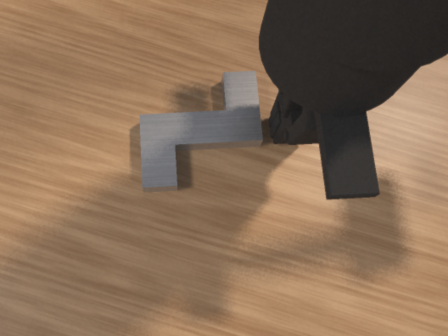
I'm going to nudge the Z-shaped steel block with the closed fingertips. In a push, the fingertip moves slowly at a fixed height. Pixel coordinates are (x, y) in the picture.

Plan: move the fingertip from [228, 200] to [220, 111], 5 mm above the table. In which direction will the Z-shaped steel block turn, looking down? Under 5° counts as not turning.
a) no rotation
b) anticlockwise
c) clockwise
b
